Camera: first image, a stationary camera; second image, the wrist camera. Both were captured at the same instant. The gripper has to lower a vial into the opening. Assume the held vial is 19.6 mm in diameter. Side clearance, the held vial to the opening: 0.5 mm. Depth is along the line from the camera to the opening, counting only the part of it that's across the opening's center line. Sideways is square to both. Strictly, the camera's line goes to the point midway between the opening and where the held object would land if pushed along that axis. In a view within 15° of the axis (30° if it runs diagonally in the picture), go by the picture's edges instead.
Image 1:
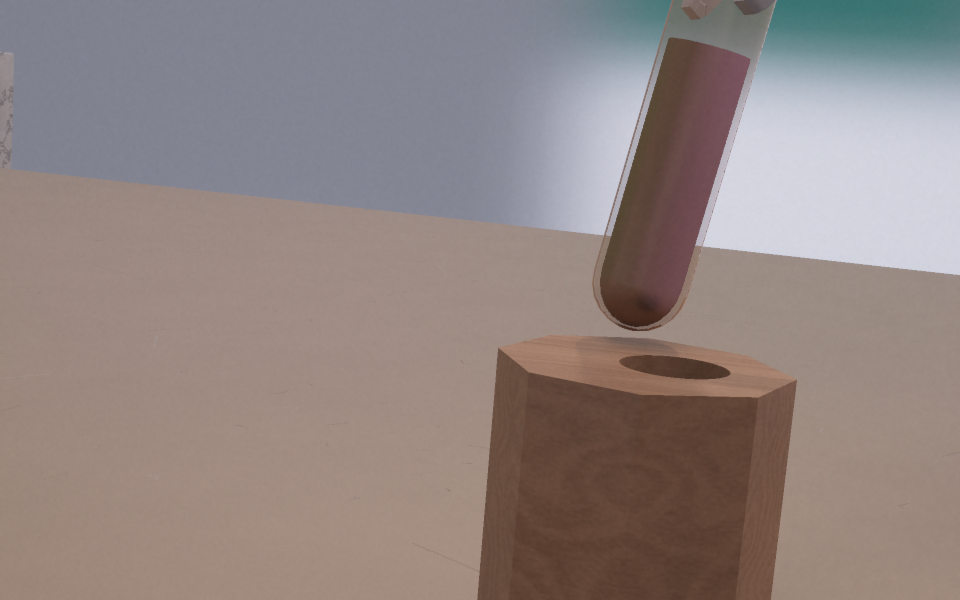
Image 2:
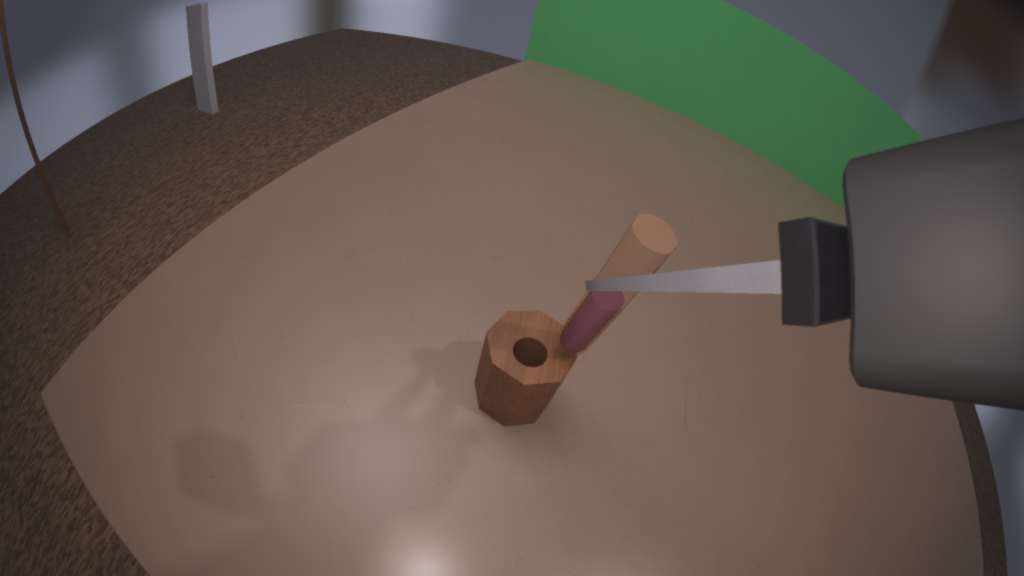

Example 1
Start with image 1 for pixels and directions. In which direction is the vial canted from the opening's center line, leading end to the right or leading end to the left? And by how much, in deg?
left, 11 degrees
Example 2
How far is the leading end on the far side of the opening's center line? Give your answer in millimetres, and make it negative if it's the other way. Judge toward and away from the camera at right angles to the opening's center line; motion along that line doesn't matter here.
21
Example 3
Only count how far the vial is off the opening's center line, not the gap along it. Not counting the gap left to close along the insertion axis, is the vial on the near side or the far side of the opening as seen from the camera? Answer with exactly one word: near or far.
far
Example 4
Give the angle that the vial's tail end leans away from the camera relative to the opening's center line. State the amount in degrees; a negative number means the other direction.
2
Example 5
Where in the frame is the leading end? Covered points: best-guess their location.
(627, 328)
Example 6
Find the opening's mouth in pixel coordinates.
(674, 366)
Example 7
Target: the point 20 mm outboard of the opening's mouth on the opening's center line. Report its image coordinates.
(685, 260)
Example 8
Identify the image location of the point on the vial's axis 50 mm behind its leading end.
(697, 88)
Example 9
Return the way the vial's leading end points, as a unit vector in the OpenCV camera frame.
[-0.27, 0.95, 0.13]
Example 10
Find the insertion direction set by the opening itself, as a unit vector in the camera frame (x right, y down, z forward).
[-0.08, 0.99, 0.15]
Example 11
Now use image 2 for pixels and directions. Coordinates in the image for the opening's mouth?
(530, 351)
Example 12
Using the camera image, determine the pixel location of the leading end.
(568, 345)
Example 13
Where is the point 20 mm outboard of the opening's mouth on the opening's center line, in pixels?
(539, 331)
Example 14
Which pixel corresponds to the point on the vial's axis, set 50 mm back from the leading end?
(601, 303)
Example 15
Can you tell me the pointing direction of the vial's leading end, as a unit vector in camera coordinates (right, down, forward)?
[-0.20, 0.53, 0.83]
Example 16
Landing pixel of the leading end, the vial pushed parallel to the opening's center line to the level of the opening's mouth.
(567, 348)
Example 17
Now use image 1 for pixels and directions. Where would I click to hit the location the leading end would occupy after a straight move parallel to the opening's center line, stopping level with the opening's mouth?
(625, 341)
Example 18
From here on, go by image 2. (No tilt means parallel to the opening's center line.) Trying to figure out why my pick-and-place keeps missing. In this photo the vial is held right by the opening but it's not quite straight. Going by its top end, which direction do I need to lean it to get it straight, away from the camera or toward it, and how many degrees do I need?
Away from the camera, 10°
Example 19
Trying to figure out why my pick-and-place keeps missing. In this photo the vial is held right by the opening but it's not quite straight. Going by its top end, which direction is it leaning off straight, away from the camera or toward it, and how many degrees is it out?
Toward the camera, 10°
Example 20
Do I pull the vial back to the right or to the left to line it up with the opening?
left
